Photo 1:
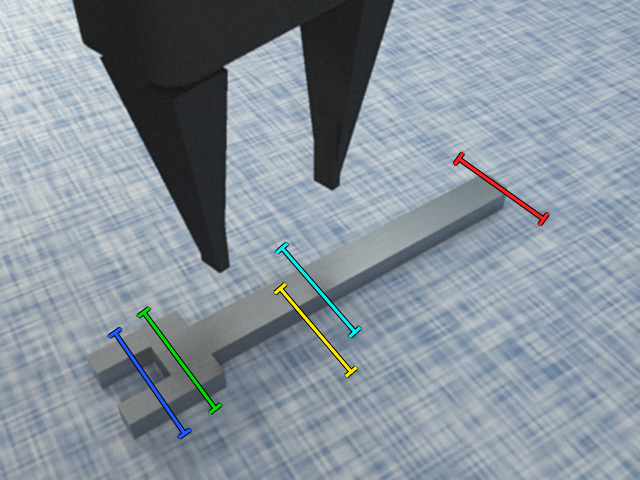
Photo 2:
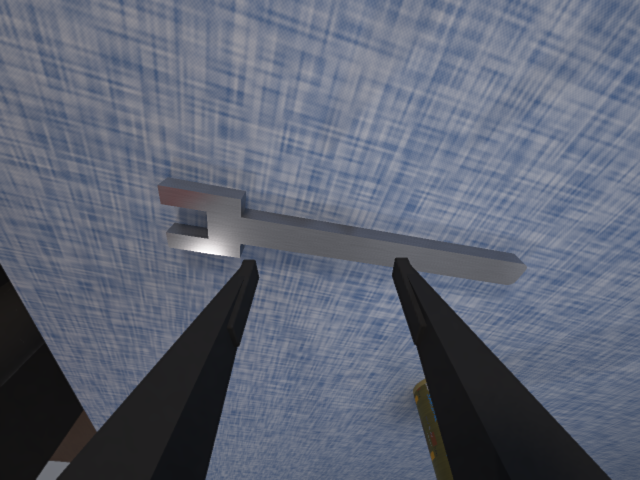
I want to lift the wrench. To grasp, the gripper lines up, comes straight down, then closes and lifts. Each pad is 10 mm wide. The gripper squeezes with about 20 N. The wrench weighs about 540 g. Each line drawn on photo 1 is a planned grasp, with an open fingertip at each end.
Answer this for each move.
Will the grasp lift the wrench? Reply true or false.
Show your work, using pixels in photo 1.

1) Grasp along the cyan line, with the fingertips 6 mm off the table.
Open fingertips: (282, 248) and (354, 332)
Way in: clear.
The fingers overlap it by 6 mm from their tips.
Width at the pads: 20 mm
Once gripped, the pads press on it head-on.
Weight: about 540 g
Center of mass: (311, 288), 3 mm horizontally from the middle of where it's gripped
The pads can hold that.
Answer: true
